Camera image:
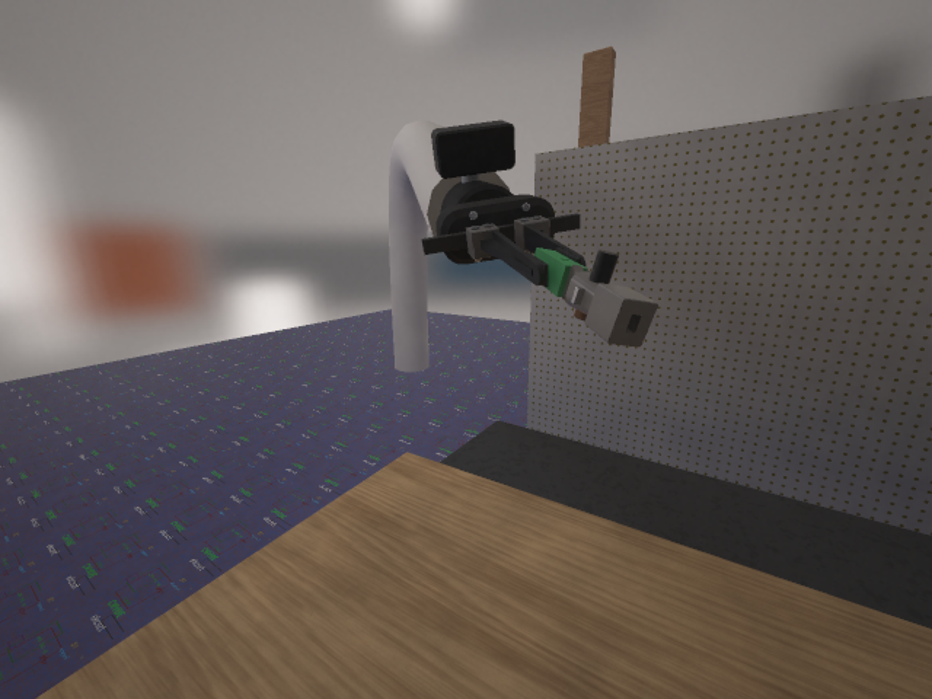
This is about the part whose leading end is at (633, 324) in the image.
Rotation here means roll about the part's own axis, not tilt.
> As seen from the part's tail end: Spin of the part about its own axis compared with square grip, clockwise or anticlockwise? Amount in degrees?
anticlockwise, 18°
